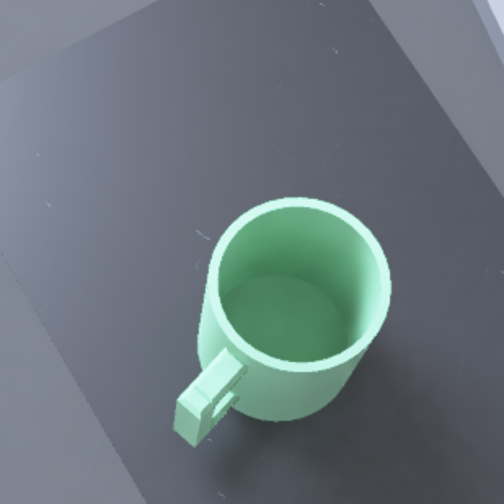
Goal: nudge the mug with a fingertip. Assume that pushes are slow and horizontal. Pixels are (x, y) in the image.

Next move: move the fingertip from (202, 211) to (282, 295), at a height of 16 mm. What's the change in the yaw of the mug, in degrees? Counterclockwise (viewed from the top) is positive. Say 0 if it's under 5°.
-27
